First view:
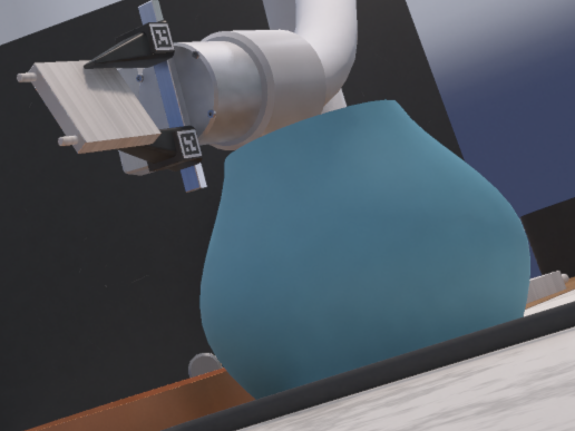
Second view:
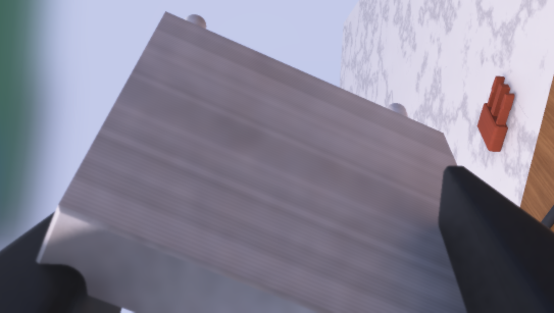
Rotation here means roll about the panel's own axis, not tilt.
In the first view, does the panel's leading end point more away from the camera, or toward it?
toward

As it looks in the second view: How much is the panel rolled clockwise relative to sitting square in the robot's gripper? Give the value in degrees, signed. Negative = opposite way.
25

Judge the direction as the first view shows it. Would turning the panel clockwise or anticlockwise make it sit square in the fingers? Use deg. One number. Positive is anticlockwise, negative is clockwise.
-25

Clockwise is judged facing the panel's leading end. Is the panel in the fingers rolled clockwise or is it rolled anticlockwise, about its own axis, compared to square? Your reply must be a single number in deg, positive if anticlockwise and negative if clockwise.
25

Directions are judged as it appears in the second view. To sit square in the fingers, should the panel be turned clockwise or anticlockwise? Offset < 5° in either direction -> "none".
anticlockwise
